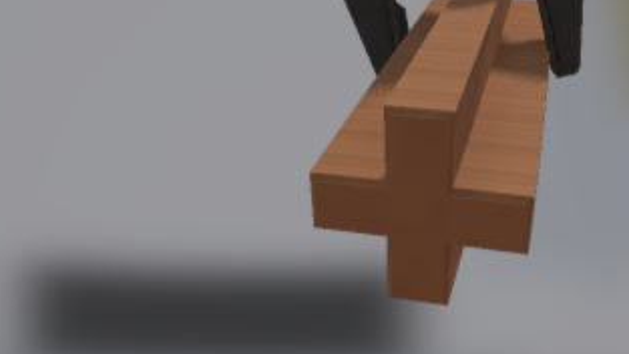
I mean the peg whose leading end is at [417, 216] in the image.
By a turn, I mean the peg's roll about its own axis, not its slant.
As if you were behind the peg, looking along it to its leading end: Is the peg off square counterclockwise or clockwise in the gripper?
counterclockwise
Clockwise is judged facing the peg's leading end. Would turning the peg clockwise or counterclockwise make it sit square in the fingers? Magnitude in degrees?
counterclockwise, 18°
